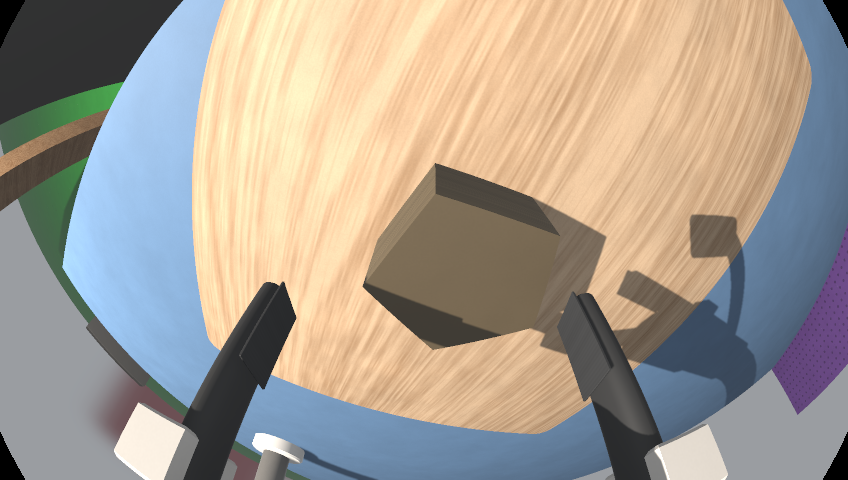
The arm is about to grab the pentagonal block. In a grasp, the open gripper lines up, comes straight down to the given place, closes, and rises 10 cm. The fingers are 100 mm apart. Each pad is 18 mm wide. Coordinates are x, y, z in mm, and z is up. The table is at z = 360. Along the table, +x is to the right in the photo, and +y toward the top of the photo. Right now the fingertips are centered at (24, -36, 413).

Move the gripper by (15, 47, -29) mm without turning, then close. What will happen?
The fingers miss it, and close on air.

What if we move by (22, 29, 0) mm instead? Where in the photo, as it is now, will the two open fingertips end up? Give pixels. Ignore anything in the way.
(331, 232) and (639, 243)

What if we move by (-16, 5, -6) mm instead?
(258, 277) and (521, 290)

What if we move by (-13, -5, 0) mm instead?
(266, 306) and (529, 321)

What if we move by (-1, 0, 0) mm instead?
(289, 300) and (562, 310)

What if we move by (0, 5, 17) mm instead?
(268, 323) and (584, 334)

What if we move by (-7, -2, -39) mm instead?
(310, 247) and (522, 255)

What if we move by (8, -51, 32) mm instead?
(323, 438) and (560, 440)

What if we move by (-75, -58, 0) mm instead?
(213, 359) and (375, 391)
